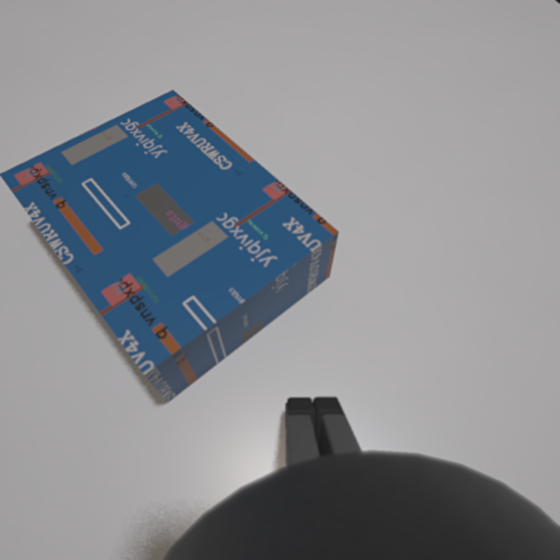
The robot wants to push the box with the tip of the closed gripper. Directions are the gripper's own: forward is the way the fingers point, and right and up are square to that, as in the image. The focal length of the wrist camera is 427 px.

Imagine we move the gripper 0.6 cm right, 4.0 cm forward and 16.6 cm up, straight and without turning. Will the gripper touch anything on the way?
Yes

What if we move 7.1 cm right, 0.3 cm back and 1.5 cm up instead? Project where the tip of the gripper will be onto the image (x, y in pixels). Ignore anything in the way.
[513, 391]

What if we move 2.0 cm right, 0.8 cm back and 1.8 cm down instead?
[374, 491]
